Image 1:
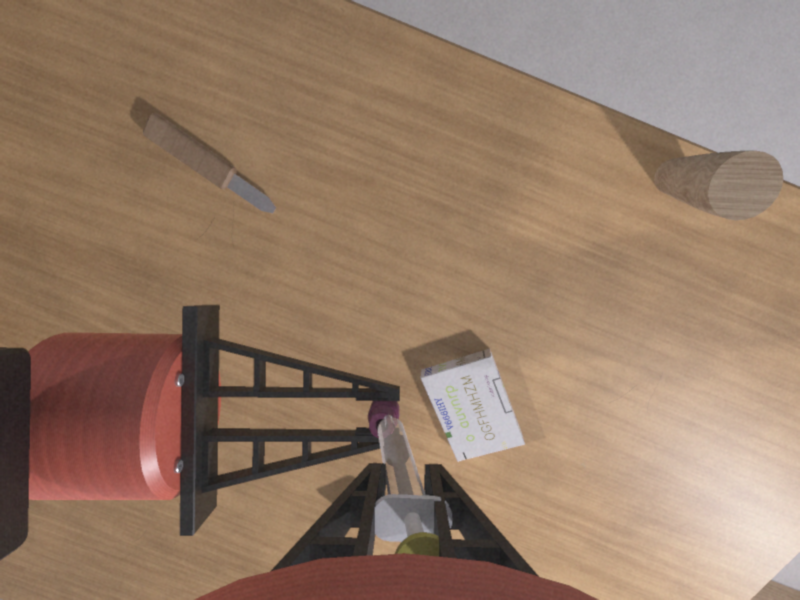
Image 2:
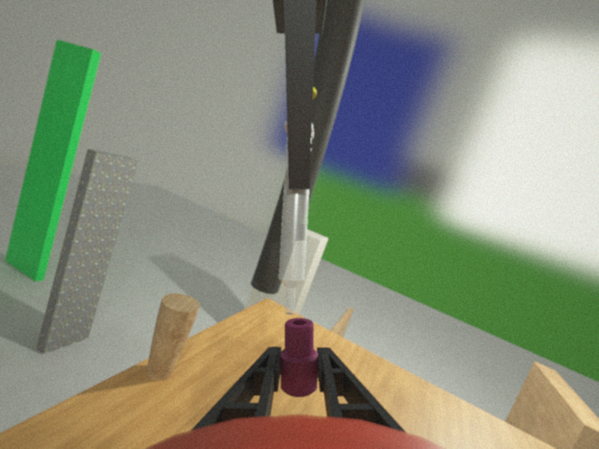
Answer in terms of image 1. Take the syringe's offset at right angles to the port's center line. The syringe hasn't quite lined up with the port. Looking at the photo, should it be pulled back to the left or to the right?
It should be pulled back to the left.
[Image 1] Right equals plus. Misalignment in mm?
2 mm
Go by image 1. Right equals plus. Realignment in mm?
-2 mm
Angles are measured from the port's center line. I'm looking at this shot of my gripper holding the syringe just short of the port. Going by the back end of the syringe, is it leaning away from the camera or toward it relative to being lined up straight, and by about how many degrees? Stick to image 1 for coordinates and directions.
Away from the camera, 2°
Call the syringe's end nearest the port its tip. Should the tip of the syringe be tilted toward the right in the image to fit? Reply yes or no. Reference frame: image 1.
yes
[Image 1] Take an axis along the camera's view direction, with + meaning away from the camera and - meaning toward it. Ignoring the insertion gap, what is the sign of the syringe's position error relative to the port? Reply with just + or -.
-
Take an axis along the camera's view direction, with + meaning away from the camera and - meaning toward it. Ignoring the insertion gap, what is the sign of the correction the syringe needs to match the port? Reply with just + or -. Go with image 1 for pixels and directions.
+
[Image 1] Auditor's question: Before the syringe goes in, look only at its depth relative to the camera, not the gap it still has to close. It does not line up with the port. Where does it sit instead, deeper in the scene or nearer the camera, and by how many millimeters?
Nearer the camera, 4 mm
